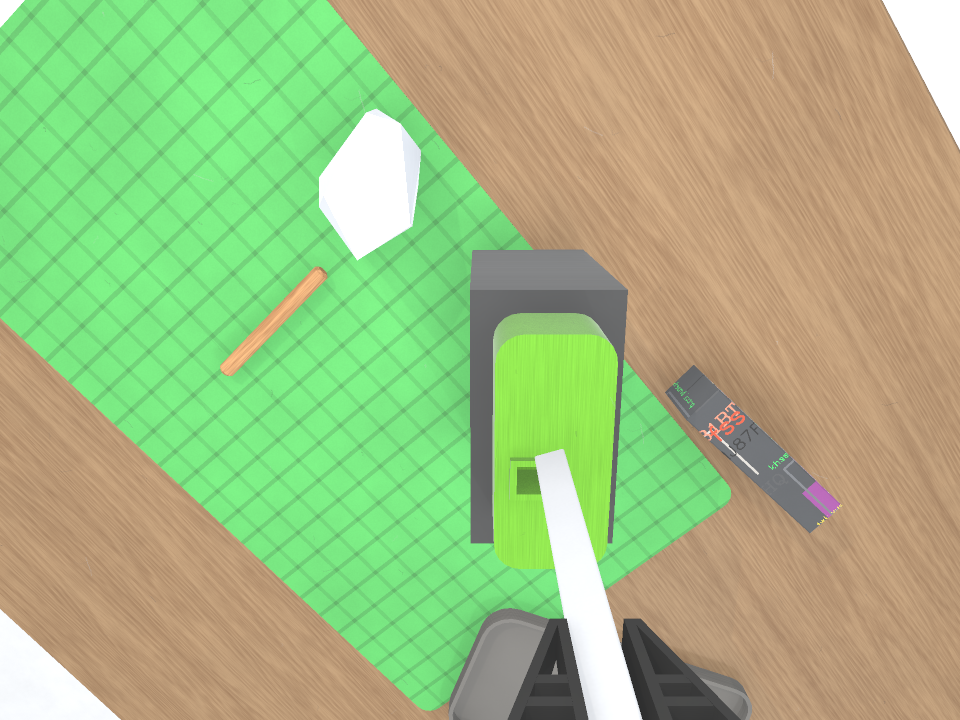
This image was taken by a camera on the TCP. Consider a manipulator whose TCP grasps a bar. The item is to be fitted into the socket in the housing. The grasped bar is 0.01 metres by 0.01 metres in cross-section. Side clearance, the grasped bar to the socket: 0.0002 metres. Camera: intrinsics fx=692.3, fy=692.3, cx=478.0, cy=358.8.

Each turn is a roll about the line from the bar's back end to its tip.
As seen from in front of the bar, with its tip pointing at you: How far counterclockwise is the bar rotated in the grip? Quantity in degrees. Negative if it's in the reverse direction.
-16.8
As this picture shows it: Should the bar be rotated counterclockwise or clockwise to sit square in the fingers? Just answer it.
clockwise
